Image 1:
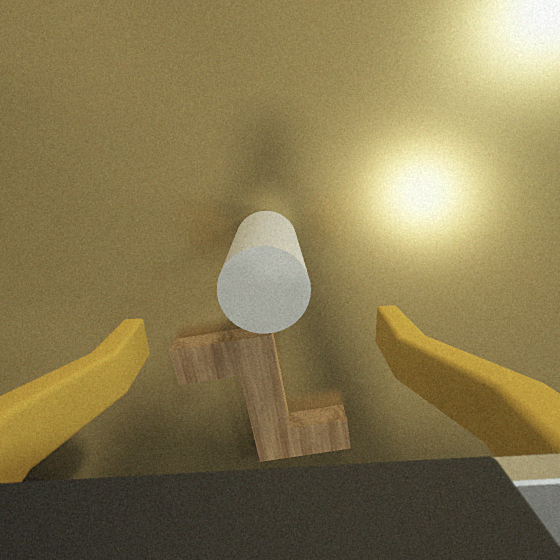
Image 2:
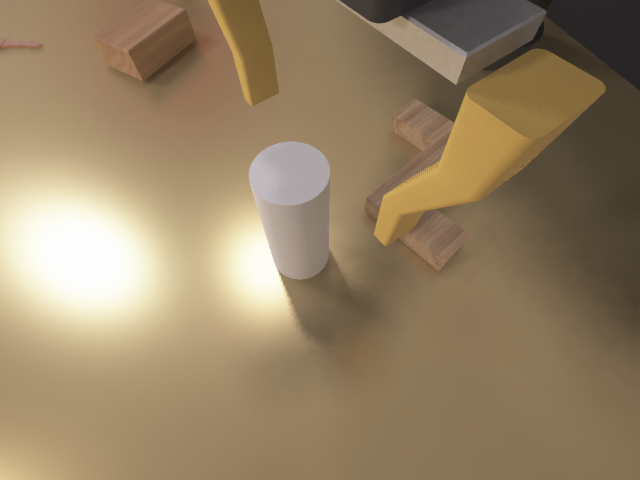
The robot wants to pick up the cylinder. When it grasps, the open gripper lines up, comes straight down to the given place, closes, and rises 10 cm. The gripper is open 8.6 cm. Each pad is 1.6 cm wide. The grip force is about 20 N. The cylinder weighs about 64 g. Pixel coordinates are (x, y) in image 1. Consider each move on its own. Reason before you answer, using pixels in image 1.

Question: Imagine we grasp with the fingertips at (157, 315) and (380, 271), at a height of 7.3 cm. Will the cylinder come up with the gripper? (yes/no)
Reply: Way in: clear.
The fingers overlap it by 0.4 cm from their tips.
Width at the pads: 3.3 cm
Once gripped, the pads press on it head-on.
Weight: about 64 g
Center of mass: (265, 261), 0.3 cm horizontally from the middle of where it's gripped
The pads can hold that.
Answer: yes

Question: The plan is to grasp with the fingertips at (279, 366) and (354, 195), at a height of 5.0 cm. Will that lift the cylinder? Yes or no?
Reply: Way in: clear.
The fingers overlap it by 2.6 cm from their tips.
They meet a corner or a slope.
That's too steep for friction to hold.
Answer: No

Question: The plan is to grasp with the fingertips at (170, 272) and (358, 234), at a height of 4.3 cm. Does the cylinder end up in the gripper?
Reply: Way in: clear.
The fingers overlap it by 3.4 cm from their tips.
Width at the pads: 3.3 cm
Once gripped, the pads press on it head-on.
Weight: about 64 g
Center of mass: (265, 261), 0.5 cm horizontally from the middle of where it's gripped
The pads can hold that.
Answer: Yes.
